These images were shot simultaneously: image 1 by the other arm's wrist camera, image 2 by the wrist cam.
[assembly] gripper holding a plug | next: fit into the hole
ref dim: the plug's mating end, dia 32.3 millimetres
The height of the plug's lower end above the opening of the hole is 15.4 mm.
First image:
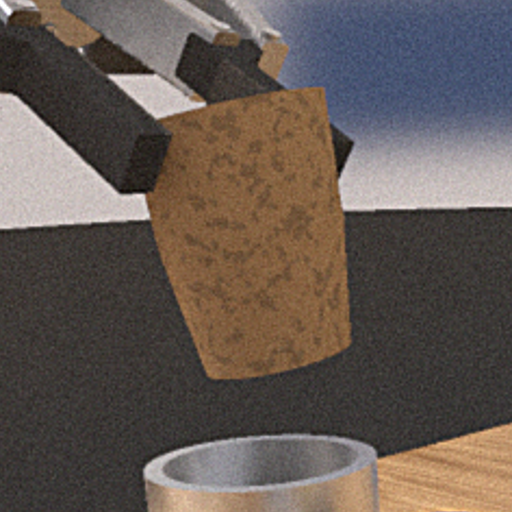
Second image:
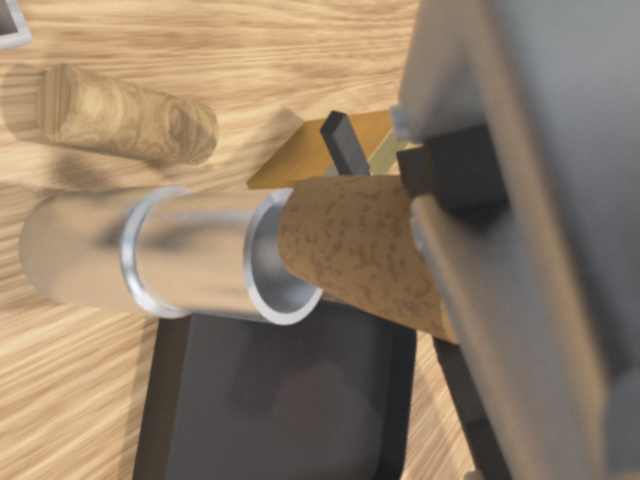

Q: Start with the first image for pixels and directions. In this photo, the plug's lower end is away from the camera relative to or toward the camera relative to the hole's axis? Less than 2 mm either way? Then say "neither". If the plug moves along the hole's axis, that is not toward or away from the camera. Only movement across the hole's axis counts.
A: Away
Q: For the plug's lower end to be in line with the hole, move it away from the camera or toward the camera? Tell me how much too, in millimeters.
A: Toward, 12.6 mm
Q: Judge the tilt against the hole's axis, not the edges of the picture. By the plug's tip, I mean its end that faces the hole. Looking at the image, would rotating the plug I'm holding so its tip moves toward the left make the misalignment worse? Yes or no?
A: No
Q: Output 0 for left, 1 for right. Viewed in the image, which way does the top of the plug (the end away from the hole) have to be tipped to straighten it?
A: 1
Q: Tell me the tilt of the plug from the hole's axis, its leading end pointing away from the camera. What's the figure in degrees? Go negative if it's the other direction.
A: 4
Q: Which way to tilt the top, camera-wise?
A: Away from the camera.
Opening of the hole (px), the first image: (259, 460)
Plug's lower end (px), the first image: (278, 356)
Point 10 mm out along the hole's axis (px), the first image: (255, 400)
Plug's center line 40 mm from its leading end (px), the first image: (229, 129)
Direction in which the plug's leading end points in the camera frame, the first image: [0.18, 0.95, 0.25]
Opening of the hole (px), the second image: (290, 256)
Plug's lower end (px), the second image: (311, 227)
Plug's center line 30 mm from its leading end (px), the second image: (417, 251)
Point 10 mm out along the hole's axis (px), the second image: (318, 257)
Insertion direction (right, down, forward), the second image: [-0.81, -0.02, 0.59]
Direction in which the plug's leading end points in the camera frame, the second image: [-0.80, -0.19, 0.57]
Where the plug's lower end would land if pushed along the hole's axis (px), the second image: (265, 227)
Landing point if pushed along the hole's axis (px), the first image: (284, 442)
